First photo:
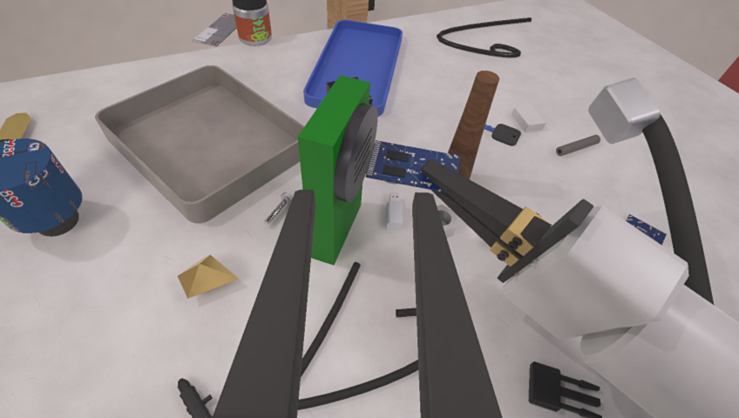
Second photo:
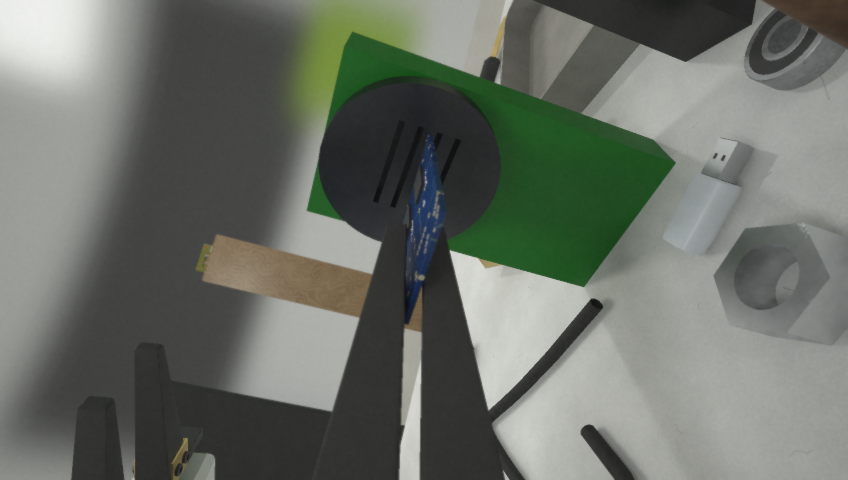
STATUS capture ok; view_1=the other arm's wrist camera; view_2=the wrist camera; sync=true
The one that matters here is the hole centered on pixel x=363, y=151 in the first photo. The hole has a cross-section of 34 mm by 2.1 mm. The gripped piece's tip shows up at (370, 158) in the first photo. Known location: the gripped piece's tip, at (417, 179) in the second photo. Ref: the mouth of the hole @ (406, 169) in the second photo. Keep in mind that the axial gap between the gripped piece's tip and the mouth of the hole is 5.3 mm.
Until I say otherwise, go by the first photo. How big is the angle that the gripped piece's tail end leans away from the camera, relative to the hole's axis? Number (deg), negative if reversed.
5

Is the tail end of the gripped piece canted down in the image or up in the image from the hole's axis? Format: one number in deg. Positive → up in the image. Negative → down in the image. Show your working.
Leading end at (370, 158)
30 mm back along its center line: (414, 166)
If it were straight, that would be at (413, 170)
The difference has a component of 3.9 px up in the image
At about 1.52 px/mm, that's 3.9 / 1.52 = 2.6 mm
Its tail end leans asin(2.6 / 30) = 5° that way, so its leading end points down in the image
Final answer: 5

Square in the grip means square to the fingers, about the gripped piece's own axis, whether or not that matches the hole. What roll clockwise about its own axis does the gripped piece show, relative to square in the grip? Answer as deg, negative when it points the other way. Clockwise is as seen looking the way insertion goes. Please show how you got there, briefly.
Across its leading end, its midline runs from (365, 176) to (375, 140)
Square in the fingers, that would run from (365, 180) to (375, 137)
So it's rolled about 14° clockwise
Final answer: 14

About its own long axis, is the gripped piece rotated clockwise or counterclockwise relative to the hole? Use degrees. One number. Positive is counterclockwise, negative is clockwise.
3

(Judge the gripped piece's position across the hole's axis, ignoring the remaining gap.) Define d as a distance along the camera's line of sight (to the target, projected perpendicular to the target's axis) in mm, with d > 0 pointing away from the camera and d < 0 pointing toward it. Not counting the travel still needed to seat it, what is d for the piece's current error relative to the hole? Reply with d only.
3.0

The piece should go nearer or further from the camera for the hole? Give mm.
Nearer, 3.0 mm.

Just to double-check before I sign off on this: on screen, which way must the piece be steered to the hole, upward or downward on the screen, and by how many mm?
Upward, 2.8 mm
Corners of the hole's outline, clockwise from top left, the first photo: (371, 134), (371, 137), (354, 169), (354, 167)
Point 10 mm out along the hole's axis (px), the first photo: (377, 155)
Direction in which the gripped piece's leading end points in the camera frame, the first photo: [-0.98, -0.19, 0.07]
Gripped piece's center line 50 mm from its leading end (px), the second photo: (422, 253)
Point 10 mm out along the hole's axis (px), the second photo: (405, 183)
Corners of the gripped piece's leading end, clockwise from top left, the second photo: (428, 133), (432, 135), (407, 220), (403, 219)
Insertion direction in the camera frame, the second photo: [0.00, -0.59, 0.81]
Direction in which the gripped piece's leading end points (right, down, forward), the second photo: [-0.04, -0.50, 0.87]
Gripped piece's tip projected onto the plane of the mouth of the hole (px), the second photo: (417, 172)
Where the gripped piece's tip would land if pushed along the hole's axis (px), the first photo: (363, 156)

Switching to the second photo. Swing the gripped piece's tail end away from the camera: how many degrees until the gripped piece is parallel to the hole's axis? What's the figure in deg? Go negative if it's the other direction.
7

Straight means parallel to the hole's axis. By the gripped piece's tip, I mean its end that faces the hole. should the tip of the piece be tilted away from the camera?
no

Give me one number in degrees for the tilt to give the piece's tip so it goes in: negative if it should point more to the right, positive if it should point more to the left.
-2°

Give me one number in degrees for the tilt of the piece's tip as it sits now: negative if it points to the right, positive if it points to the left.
+2°
